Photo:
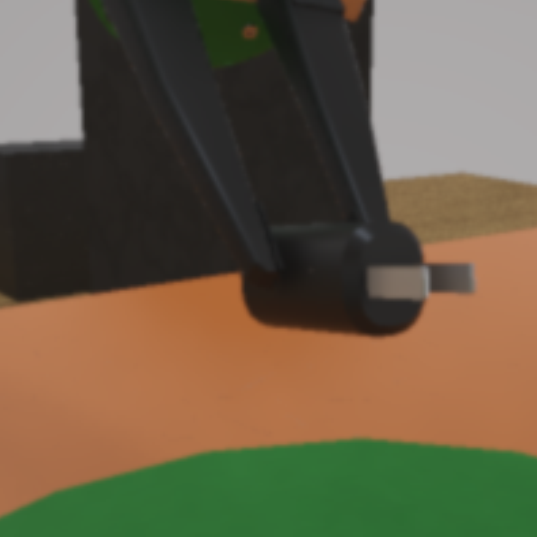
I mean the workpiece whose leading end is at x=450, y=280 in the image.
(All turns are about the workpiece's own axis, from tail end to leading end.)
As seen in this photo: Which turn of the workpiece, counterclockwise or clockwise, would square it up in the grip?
Clockwise
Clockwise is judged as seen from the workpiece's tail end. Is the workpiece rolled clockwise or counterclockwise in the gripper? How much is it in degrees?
Clockwise, 7 degrees
